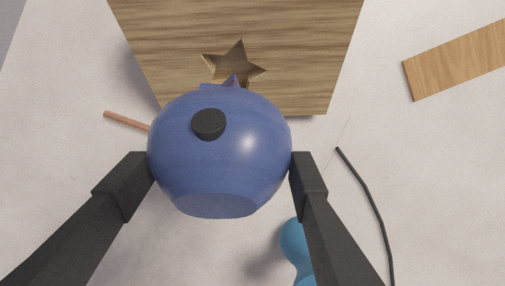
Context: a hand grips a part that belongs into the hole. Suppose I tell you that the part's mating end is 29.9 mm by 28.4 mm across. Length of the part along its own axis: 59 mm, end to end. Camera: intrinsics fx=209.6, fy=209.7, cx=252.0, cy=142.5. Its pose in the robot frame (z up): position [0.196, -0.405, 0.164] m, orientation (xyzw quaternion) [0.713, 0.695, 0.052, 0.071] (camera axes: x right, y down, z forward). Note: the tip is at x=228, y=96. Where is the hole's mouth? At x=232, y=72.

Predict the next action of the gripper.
It's lined up and straight, so guide it straight in.
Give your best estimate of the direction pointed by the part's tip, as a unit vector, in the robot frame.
[-0.68, 0.00, -0.74]
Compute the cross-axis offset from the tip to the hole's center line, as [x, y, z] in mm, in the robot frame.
[0.1, 1.0, -0.1]
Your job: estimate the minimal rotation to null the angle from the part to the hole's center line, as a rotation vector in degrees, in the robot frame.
[0, 0, 0]
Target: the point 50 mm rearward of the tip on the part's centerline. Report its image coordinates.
x=219, y=183
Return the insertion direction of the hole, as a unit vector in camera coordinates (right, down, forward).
[0.00, -0.79, 0.61]
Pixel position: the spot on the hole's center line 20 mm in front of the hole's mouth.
x=230, y=94
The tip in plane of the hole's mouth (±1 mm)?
No
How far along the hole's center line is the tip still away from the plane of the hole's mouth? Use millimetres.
21.4 mm
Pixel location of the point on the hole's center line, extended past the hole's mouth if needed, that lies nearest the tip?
x=230, y=96
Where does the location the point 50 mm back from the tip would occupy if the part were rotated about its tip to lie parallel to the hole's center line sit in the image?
x=219, y=183
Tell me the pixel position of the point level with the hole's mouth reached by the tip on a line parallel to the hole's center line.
x=231, y=72
